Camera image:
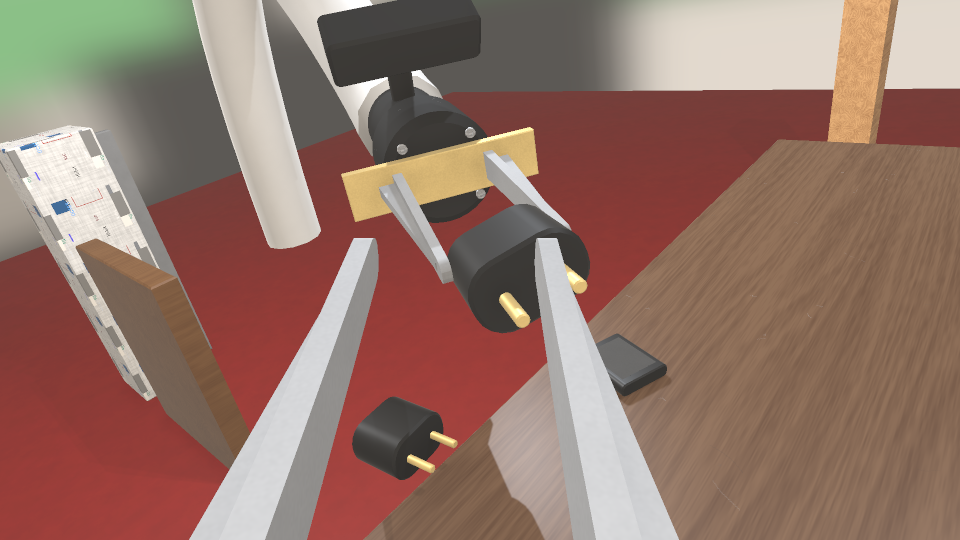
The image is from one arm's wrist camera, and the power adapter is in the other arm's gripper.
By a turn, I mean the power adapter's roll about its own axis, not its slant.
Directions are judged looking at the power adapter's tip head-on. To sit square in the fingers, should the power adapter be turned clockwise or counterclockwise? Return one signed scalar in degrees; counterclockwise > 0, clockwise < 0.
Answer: -15

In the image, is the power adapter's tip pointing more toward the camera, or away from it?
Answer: Toward
